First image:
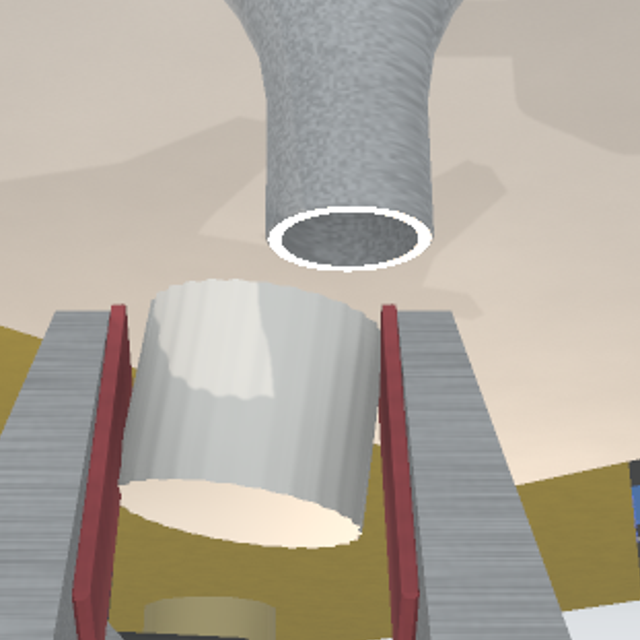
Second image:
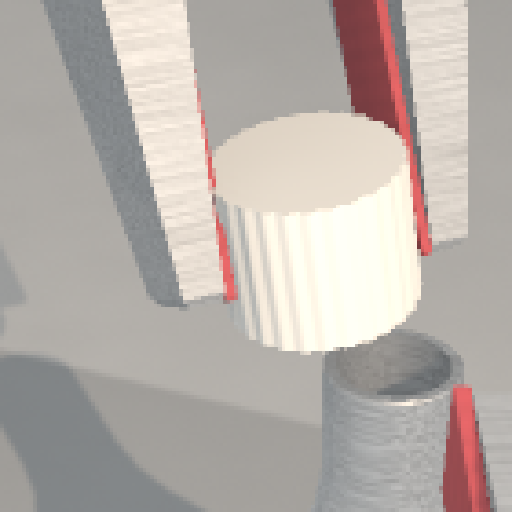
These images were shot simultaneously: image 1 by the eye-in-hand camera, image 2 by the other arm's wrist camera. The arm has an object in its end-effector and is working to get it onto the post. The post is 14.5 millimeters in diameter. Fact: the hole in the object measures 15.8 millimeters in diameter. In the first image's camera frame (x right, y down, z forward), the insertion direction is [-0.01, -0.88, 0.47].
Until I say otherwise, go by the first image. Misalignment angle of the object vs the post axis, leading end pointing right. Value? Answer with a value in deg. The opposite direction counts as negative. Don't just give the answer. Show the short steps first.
Leading end at (267, 325)
10 mm back along its center line: (248, 445)
If it were straight, that would be at (266, 446)
The difference has a component of 18.8 px left
At about 12.7 px/mm, that's 18.8 / 12.7 = 1.5 mm
Its tail end leans asin(1.5 / 10) = 9° that way, so its leading end points right
Answer: +9
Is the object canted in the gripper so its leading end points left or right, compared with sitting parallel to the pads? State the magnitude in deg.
9° right
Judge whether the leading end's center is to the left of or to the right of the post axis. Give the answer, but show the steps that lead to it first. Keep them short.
Leading end at (267, 325), post at (349, 240)
Gap along the axis ≈ 8.6 mm
Pushed straight on, it lands at (268, 229)
Its miss has a component of 80.9 px left
Scale that way ≈ 11.72 px/mm
Offset = 80.9 / 11.72 = 6.9 mm
Answer: left
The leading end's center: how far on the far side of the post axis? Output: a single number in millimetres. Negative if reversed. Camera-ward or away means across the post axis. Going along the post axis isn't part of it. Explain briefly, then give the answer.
The first image: leading end at (267, 325), post at (349, 240)
The second image: leading end at (324, 294), post at (393, 364)
Let g be the gap along the axis, d the offset away from the first image's camera, and s the offset to the right in the first image
s ≈ -6.9 mm
In the first image it looks 6.8 mm out along the axis: 0.92 g + 0.4 d + 0.01 s = 6.8
In the second image it looks 6.6 mm out along the axis: 0.85 g - 0.45 d + 0.27 s = 6.6
Solving: g = 8.6 mm, d = -2.6 mm
Answer: -2.6
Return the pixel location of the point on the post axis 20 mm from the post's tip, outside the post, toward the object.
(354, 471)
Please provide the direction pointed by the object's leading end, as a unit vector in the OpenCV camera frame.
[0.14, -0.87, 0.46]
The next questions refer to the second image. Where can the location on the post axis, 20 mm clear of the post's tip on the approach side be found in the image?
(400, 189)
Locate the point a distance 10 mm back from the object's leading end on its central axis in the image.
(312, 209)
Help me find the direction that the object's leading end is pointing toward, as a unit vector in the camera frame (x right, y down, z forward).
[0.14, 0.87, 0.48]
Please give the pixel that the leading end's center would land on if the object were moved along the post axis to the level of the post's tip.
(322, 368)
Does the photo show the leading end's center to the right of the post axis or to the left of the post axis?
left
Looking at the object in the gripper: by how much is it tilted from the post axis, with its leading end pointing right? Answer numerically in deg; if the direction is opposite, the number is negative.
+7
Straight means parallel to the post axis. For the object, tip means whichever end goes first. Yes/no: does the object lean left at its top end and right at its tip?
yes
